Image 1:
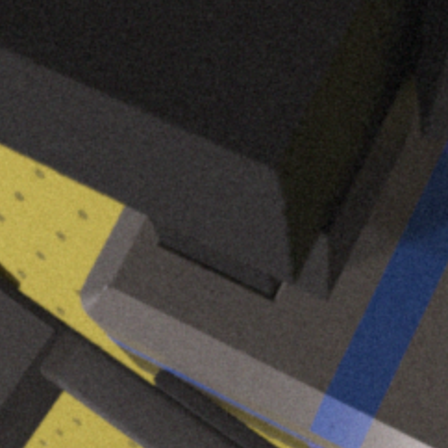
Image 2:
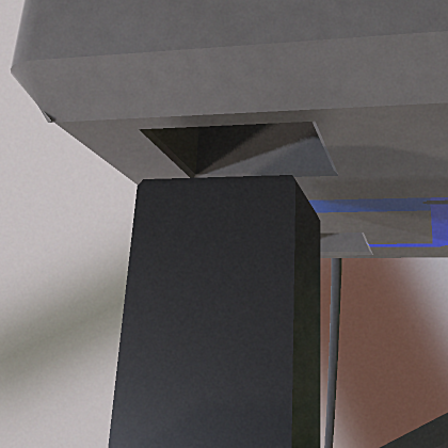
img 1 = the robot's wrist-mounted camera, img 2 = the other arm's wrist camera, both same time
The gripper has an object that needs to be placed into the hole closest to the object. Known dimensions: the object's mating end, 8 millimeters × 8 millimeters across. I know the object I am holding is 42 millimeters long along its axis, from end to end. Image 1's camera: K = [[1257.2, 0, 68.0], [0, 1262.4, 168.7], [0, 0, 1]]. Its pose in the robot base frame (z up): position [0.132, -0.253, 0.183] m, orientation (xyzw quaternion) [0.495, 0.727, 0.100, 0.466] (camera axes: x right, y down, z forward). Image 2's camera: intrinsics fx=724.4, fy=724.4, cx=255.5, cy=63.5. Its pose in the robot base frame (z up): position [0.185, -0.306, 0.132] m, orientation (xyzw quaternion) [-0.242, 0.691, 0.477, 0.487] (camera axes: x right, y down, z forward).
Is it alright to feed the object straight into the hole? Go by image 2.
Yes. It's lined up and straight, so slide it straight in.
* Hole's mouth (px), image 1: [244, 215]
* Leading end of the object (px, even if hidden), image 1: [243, 216]
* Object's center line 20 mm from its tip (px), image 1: [220, 115]
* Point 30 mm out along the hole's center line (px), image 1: [206, 46]
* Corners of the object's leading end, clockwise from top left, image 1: [217, 142], [322, 189], [270, 292], [165, 242]
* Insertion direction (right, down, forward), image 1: [0.19, 0.29, 0.94]
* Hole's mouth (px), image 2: [246, 154]
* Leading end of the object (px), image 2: [235, 197]
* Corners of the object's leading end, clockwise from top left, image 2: [143, 179], [292, 174], [316, 213], [189, 215]
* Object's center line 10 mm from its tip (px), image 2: [224, 402]
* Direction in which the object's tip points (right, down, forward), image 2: [0.04, -0.90, 0.43]
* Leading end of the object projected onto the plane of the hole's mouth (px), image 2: [237, 156]
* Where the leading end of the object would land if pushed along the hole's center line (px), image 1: [245, 224]
